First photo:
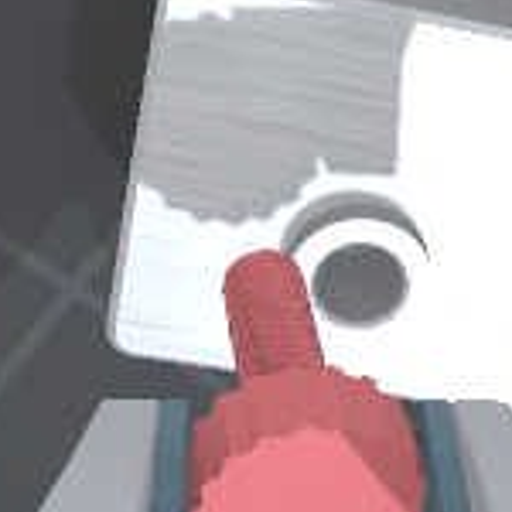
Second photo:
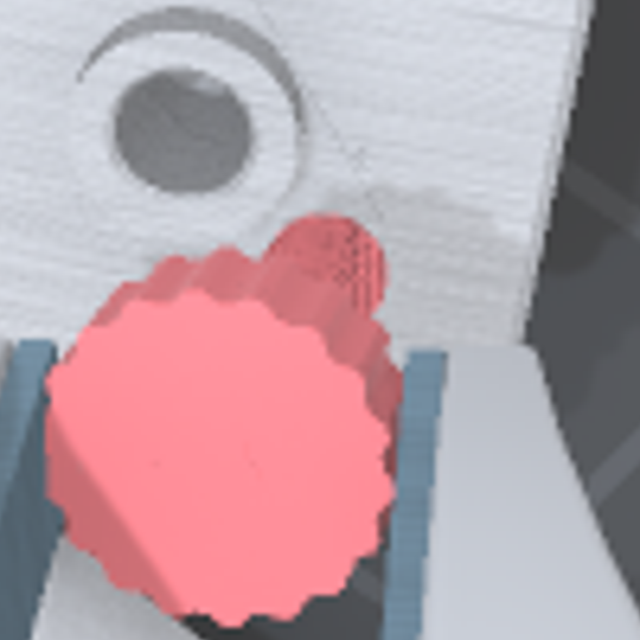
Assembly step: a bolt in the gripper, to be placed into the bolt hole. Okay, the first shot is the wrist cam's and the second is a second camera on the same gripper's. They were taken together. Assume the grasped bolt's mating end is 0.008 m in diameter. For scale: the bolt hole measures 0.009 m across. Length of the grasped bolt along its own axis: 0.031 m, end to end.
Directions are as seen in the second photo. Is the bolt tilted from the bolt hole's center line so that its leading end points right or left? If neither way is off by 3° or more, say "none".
right
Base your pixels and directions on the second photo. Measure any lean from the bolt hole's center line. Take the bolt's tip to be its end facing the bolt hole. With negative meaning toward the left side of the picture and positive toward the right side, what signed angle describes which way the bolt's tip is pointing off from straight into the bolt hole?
+8.8°
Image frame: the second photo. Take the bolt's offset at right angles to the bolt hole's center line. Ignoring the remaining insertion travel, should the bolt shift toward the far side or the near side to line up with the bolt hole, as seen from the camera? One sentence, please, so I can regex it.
It should shift toward the near side.
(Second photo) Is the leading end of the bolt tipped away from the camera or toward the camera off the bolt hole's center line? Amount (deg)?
away, 7.6°
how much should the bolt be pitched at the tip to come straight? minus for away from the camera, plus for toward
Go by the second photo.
+7.6°
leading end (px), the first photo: (262, 281)
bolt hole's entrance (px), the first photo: (359, 286)
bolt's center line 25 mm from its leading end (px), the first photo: (300, 461)
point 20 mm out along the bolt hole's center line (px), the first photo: (373, 388)
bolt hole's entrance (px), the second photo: (182, 138)
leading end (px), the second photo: (328, 269)
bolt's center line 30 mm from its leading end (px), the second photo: (217, 453)
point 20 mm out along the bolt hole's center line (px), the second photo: (141, 286)
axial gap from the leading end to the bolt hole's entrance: 8 mm
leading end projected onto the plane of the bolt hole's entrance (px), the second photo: (337, 208)
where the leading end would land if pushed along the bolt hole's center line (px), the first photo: (262, 242)
